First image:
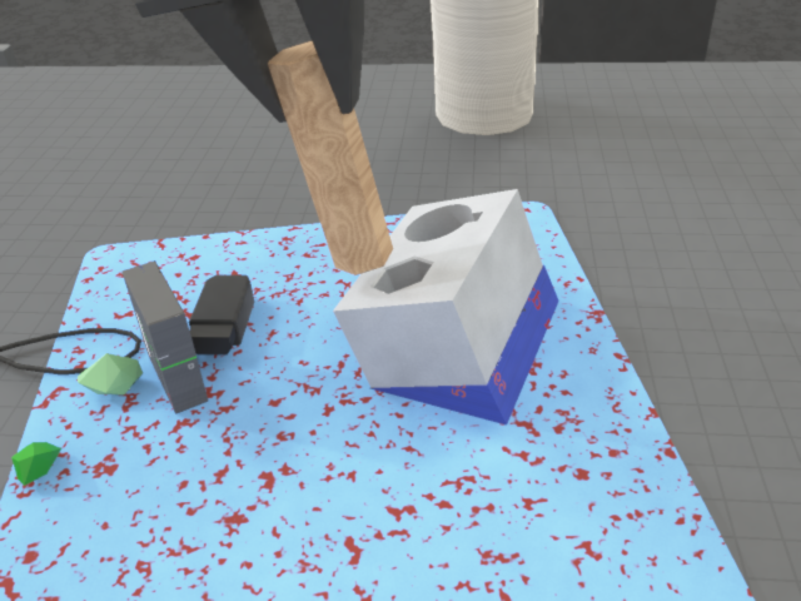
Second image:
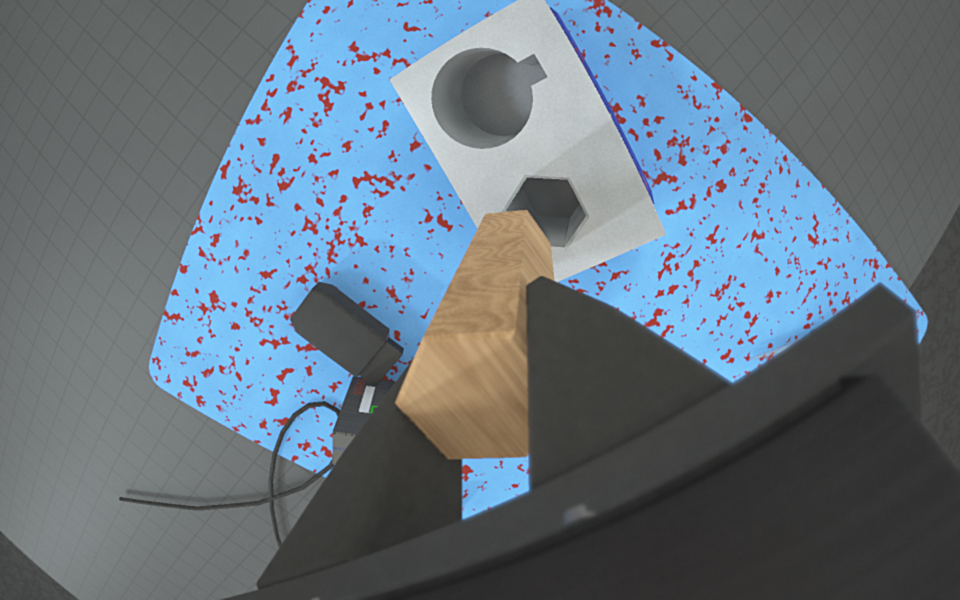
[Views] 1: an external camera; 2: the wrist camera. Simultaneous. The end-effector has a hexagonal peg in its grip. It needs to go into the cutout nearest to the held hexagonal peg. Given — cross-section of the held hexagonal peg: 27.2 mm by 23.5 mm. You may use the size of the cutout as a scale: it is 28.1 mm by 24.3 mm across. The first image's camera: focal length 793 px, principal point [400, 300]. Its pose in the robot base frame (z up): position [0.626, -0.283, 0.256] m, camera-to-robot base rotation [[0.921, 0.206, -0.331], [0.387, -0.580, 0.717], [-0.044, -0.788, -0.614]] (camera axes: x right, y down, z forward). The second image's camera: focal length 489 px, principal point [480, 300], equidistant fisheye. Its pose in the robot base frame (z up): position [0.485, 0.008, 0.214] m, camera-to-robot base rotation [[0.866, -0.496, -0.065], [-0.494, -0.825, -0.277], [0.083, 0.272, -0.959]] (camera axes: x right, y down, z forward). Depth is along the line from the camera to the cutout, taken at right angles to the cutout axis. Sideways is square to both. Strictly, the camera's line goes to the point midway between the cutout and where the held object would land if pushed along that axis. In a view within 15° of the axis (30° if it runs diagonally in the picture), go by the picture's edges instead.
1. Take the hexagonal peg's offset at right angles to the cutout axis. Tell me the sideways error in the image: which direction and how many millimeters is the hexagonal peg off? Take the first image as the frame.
Left, 12.4 mm
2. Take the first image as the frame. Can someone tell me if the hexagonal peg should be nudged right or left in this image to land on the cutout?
It should be nudged right.
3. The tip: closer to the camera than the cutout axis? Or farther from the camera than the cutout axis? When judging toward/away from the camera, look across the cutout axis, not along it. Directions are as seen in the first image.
Farther
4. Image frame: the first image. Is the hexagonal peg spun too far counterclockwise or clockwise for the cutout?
Counterclockwise
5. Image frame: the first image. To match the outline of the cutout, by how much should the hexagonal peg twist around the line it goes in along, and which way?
Clockwise, 7°.
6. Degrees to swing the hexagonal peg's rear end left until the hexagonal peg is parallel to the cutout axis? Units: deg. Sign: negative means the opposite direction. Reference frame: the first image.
7
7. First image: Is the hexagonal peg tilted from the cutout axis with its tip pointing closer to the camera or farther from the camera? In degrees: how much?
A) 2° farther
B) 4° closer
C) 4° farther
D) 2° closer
C
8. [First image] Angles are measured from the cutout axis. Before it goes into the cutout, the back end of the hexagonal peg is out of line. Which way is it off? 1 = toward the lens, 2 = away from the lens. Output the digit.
1
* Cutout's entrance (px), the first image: [401, 274]
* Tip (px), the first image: [364, 260]
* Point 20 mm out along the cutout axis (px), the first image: [385, 236]
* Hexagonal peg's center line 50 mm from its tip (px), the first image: [333, 156]
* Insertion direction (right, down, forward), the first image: [0.36, 0.81, 0.46]
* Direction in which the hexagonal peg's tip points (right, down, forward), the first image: [0.23, 0.82, 0.52]
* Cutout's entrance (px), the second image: [545, 213]
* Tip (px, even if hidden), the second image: [509, 245]
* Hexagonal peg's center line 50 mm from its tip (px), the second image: [498, 300]
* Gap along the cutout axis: 10.9 mm
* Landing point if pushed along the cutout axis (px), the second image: [514, 235]
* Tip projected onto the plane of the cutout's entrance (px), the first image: [374, 280]
